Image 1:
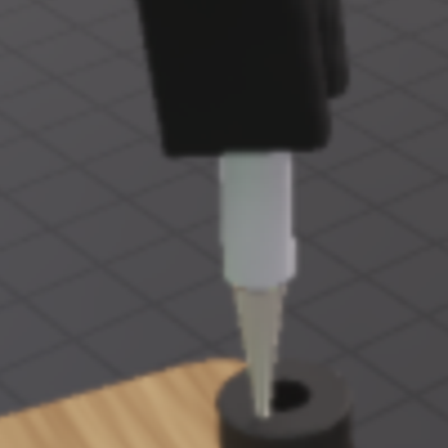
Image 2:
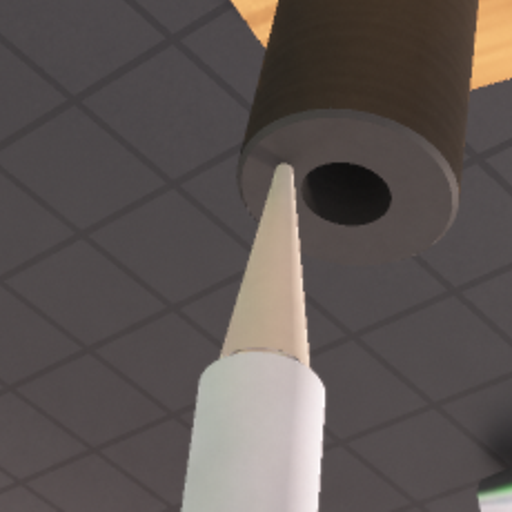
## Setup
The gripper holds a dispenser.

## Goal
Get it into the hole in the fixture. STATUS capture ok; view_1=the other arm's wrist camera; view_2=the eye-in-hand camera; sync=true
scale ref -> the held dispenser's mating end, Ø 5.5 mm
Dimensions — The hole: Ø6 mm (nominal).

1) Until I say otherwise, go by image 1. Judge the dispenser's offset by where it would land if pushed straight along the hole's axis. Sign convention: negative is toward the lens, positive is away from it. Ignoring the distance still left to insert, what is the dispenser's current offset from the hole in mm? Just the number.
-3.8
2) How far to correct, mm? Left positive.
-2.4 mm
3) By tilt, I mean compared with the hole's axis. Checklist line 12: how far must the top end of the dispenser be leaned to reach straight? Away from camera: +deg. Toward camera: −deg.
-5°
